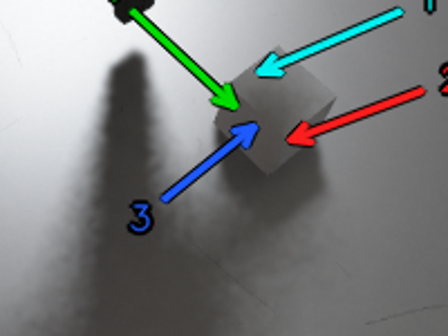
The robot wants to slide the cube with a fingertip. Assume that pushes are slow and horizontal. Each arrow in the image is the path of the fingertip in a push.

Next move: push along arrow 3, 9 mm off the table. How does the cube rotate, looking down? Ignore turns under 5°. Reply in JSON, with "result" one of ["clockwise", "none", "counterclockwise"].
{"result": "none"}
